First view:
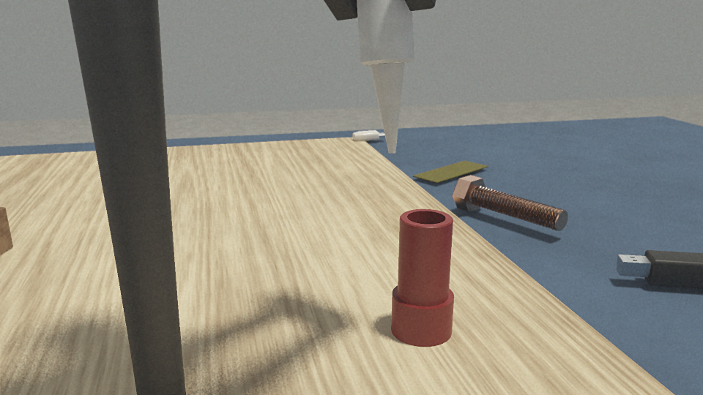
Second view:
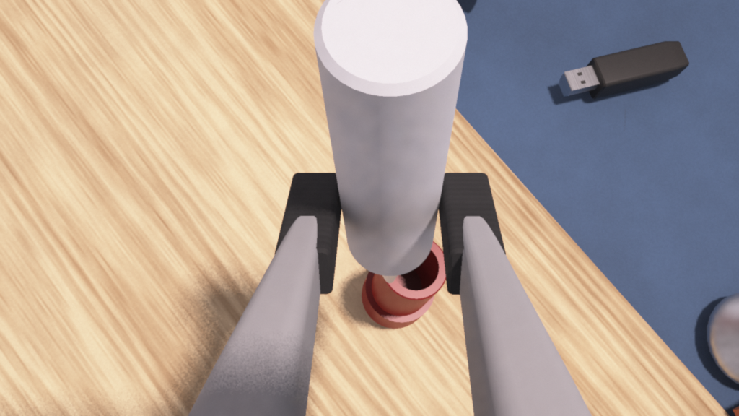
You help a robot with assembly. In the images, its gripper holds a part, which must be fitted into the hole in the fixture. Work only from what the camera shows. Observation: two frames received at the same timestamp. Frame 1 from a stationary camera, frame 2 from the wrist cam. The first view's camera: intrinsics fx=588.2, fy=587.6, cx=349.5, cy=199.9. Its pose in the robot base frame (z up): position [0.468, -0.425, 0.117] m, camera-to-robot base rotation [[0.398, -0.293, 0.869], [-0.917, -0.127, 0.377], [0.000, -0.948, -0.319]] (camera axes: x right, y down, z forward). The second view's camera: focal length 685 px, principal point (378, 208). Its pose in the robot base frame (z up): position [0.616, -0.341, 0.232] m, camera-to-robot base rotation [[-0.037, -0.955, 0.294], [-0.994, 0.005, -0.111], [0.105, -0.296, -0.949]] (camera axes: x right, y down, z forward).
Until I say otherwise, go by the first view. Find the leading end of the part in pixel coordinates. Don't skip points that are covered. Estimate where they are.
(392, 153)
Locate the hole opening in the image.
(426, 217)
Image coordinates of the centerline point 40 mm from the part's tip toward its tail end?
(385, 29)
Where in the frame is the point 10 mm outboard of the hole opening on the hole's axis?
(427, 190)
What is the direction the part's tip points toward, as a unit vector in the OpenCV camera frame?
[0.07, 0.98, 0.18]
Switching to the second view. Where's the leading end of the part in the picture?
(389, 278)
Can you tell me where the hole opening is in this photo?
(415, 266)
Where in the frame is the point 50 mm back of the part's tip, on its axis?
(390, 194)
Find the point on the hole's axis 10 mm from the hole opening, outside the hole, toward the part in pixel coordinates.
(421, 258)
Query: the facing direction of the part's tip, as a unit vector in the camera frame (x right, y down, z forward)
[0.02, 0.39, 0.92]
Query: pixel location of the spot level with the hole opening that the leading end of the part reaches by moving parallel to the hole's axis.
(379, 296)
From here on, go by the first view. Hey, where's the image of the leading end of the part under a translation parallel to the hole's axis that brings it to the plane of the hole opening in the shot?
(390, 220)
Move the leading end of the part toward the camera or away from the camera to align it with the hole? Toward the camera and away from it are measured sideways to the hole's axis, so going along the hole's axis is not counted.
away
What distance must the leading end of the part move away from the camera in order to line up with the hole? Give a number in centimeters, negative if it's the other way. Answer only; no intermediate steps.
0.46
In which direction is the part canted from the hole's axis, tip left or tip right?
right
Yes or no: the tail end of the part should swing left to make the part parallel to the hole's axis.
no
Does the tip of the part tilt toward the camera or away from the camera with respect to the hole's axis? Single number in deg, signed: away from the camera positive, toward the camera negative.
-8
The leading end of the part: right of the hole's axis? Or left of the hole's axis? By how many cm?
left, 1.24 cm
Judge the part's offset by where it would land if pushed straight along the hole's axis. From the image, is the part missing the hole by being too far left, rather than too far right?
Yes
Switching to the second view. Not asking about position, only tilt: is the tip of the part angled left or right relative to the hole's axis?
right
